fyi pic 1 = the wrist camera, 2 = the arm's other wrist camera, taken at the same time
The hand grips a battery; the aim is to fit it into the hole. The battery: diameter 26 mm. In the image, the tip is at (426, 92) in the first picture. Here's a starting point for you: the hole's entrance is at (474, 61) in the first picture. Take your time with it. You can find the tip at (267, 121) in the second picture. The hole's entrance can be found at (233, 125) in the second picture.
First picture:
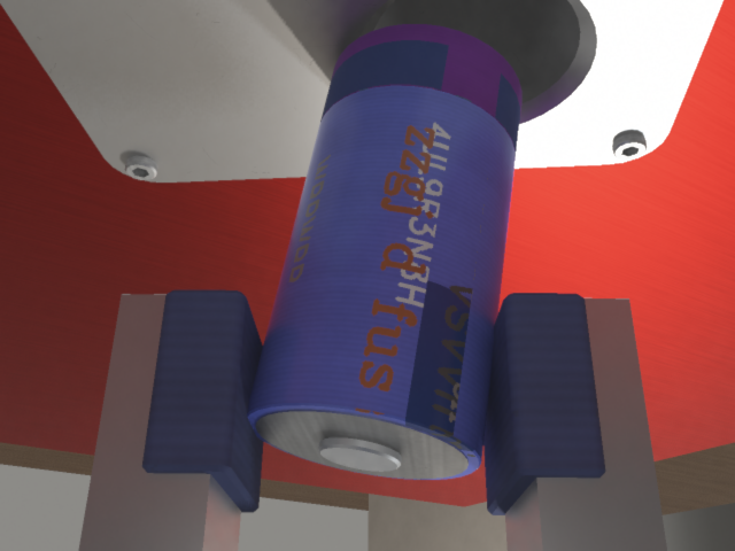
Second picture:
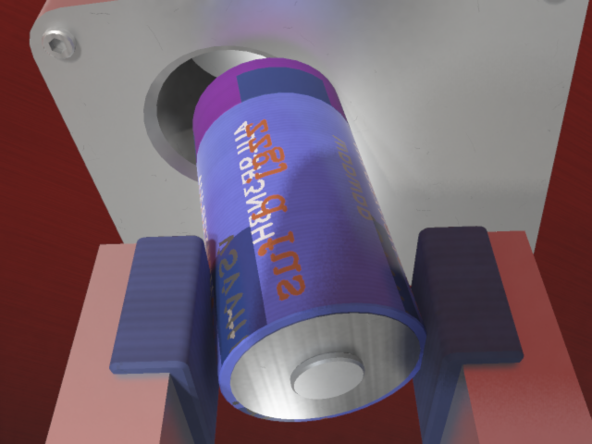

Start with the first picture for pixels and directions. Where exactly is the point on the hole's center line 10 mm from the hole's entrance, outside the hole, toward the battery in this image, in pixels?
(478, 121)
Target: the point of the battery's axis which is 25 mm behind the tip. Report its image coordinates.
(397, 249)
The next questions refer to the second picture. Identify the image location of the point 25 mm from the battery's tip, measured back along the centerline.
(291, 224)
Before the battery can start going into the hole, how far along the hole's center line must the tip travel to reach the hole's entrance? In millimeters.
3.1 mm
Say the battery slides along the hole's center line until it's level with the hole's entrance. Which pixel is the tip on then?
(268, 111)
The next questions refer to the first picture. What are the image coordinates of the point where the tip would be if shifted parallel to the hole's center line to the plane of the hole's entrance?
(425, 75)
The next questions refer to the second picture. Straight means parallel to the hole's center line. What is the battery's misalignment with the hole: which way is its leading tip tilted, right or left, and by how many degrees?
Left, 9 degrees
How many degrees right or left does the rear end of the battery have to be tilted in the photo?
9° left.
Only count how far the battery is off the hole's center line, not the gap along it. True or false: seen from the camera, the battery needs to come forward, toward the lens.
False
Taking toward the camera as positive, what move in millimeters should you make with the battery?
-3.6 mm
